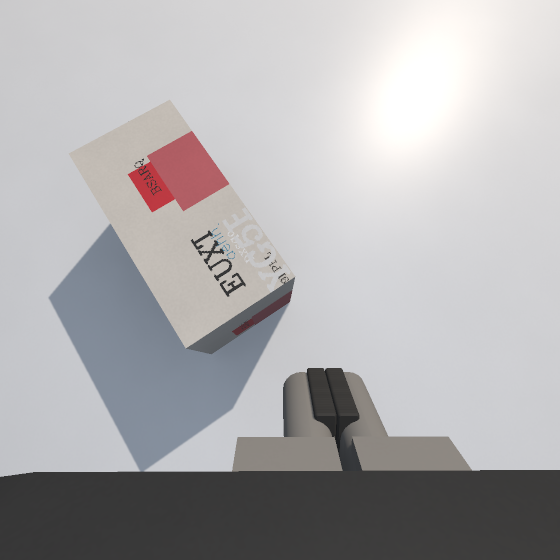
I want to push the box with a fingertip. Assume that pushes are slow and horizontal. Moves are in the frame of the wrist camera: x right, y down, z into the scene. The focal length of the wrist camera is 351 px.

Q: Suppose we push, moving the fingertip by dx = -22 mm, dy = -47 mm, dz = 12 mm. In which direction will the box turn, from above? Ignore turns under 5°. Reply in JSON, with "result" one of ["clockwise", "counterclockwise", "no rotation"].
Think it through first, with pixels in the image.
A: The push goes from (323, 395) to (257, 252).
In the image, it goes mostly up.
The center of mass is at (192, 236).
The push's line passes right of the center of mass.
Pushing up, right of the center of mass, turns it counterclockwise.
Answer: {"result": "counterclockwise"}
